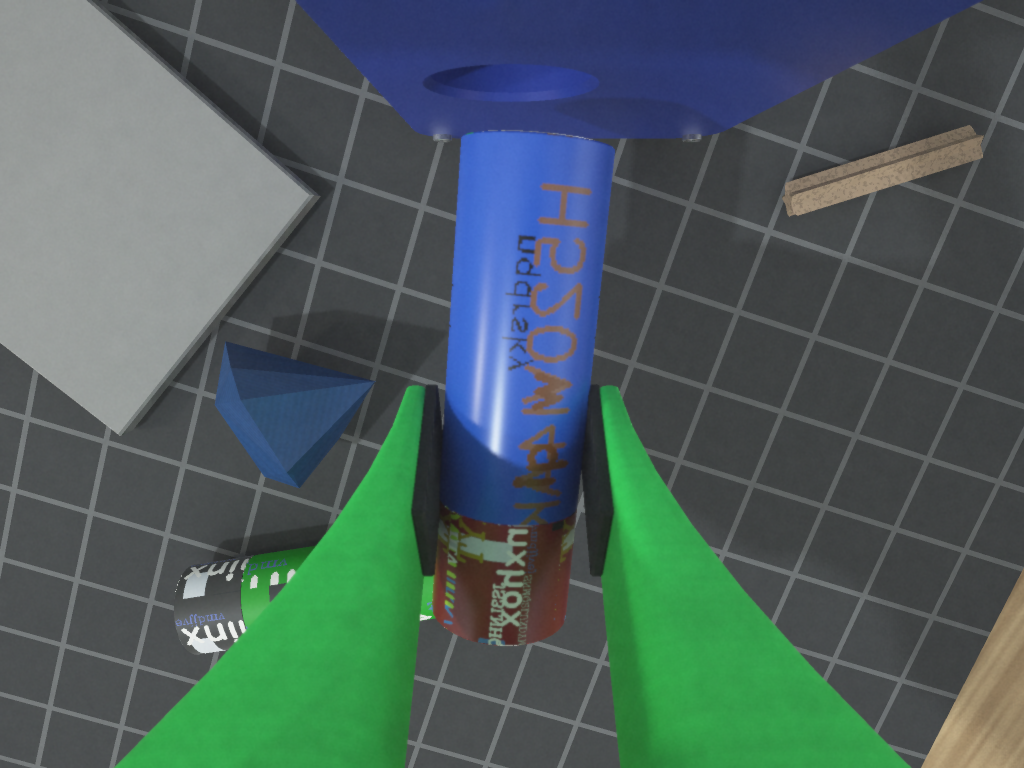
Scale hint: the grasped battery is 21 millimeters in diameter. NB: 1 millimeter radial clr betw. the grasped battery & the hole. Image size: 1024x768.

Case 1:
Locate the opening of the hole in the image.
[510, 85]
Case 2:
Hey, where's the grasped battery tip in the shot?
[538, 142]
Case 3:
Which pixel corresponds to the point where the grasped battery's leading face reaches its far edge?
[536, 151]
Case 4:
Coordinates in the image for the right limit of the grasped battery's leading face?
[614, 148]
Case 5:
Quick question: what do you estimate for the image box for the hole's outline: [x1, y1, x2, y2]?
[430, 66, 591, 100]
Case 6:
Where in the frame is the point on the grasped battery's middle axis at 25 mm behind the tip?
[522, 324]
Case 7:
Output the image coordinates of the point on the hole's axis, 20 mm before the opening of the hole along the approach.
[511, 228]
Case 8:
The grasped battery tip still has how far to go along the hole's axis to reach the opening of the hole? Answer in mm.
9 mm
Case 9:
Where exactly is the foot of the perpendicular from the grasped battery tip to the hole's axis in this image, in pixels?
[511, 148]
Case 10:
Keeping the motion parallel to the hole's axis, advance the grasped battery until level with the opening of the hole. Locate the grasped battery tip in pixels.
[538, 74]
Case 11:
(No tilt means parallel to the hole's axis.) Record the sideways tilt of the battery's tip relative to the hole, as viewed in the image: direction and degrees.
Right, 5°
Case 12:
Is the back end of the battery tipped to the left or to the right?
left
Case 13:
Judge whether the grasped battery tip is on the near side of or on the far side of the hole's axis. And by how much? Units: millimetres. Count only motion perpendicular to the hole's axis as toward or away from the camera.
7 mm to the near side
